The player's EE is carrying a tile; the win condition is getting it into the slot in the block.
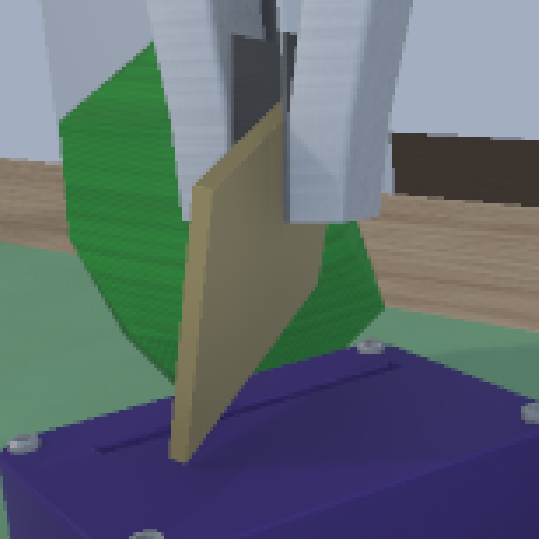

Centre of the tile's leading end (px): [251, 362]
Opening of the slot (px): [255, 404]
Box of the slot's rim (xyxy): [95, 362, 398, 452]
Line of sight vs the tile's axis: 53°
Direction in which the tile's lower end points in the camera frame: [-0.13, 0.85, 0.52]
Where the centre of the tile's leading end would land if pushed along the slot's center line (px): [255, 404]
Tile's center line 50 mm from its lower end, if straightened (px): [224, 98]
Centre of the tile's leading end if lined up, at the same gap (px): [251, 362]
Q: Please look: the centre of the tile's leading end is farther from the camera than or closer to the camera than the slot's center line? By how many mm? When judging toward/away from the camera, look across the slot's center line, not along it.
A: 0.0 mm
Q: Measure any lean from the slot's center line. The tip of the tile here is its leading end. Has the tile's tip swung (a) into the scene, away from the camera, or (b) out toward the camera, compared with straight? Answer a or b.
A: a
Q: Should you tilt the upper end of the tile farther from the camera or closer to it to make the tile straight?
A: farther
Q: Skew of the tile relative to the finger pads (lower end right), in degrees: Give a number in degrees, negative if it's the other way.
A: -17
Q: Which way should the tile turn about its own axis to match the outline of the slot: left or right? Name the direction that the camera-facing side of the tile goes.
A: Left
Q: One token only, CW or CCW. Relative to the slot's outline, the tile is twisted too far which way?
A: CCW
